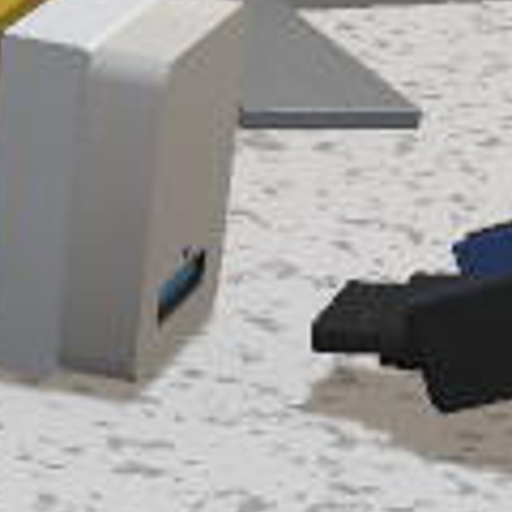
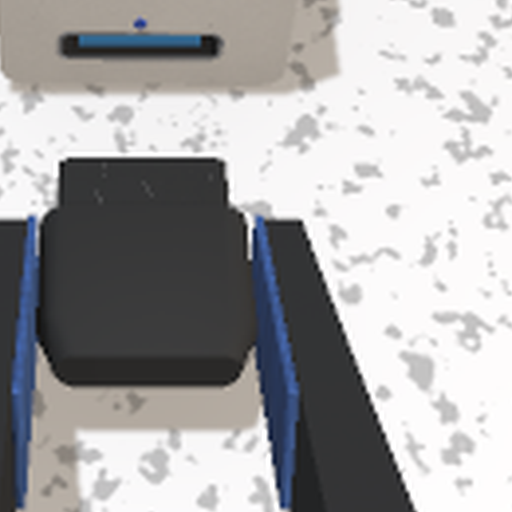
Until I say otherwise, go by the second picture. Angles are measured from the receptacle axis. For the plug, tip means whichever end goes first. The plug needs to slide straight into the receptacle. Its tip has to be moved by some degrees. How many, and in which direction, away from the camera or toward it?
8 degrees, toward the camera.
